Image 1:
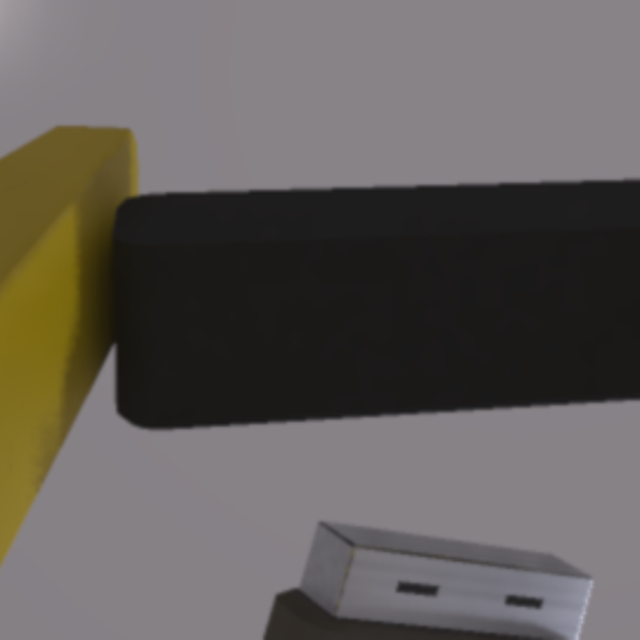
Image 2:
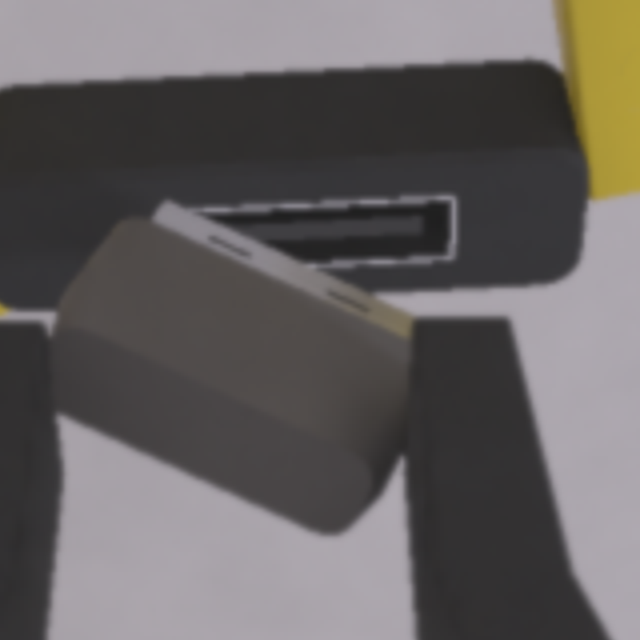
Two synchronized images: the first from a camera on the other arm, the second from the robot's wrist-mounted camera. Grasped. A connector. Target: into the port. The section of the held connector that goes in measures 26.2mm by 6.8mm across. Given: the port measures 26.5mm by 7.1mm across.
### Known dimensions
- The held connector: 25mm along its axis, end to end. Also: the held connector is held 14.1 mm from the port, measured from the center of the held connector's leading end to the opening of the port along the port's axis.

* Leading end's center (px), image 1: [460, 549]
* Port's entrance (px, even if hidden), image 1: [493, 376]
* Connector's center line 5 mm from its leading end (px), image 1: [445, 605]
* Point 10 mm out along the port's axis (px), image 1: [490, 479]
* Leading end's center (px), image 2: [284, 289]
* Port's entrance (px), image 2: [316, 235]
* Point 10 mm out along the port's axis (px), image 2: [323, 301]
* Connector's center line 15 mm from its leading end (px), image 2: [238, 370]
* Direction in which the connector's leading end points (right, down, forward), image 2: [0.26, -0.52, 0.82]
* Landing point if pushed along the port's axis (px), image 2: [277, 195]
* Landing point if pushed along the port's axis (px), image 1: [463, 399]
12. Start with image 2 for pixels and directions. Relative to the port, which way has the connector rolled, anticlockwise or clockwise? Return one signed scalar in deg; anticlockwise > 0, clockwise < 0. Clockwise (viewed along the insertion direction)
-20
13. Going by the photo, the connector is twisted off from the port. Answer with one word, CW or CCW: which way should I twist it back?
CCW
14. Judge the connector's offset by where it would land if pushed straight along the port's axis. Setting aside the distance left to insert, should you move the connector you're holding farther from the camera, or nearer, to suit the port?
Farther
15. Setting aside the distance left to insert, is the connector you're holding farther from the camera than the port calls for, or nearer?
Nearer
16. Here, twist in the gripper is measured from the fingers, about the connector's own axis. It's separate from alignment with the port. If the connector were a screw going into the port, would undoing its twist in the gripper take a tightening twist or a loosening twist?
It would take a loosening twist of 20 degrees.
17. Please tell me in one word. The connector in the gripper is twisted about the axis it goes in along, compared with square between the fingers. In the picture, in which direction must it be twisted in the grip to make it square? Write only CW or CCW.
CCW
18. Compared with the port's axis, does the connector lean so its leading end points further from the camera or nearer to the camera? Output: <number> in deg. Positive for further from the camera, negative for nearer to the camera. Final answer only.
+13
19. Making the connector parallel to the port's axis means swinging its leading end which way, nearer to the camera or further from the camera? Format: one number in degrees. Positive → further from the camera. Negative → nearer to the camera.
-13
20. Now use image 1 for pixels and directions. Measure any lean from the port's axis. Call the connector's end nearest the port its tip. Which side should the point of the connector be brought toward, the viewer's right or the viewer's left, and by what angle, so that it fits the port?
The viewer's left, 15°
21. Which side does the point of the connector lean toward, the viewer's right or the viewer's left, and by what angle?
The viewer's right, 15°
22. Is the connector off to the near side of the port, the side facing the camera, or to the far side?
near
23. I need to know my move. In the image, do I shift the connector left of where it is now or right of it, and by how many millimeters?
Right of it, 2.6 mm
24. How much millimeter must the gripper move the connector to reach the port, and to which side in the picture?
2.6 mm to the right
